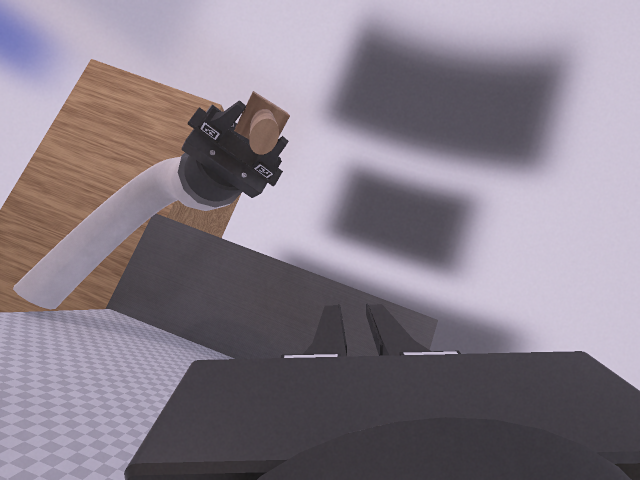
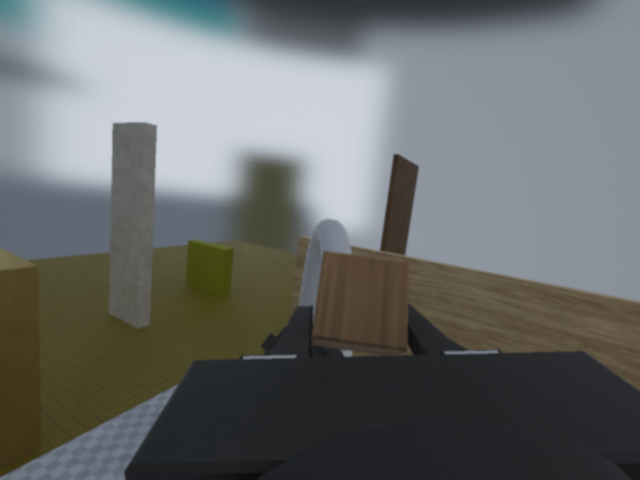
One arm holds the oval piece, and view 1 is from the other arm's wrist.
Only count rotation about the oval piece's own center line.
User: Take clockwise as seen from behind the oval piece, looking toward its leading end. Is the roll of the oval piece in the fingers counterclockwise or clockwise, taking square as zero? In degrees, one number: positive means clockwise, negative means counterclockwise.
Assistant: 9
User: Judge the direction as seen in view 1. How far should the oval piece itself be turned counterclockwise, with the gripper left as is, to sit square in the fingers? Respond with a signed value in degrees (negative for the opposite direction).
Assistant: -9
